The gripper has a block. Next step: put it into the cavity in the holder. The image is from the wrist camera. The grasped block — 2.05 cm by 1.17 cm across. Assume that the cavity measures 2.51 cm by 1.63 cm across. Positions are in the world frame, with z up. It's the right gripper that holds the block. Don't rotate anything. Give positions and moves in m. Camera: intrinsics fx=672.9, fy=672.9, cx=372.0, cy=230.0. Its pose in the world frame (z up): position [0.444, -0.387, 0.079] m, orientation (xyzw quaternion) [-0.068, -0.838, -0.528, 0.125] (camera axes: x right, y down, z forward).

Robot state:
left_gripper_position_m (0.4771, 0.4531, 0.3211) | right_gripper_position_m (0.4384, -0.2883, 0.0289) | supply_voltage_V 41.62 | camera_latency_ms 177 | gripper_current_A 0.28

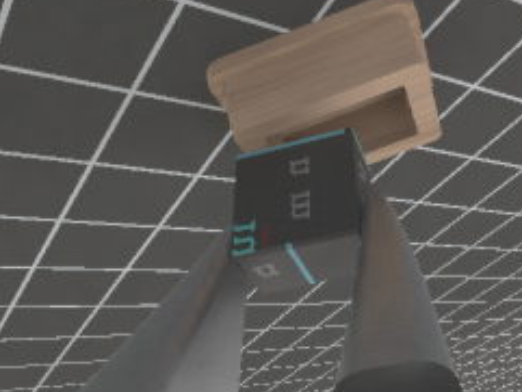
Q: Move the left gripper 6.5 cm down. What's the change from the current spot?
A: (0.0000, 0.0000, -0.0650)

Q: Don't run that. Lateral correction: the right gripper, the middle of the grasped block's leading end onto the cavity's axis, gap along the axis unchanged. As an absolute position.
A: (0.4304, -0.2888, 0.0289)
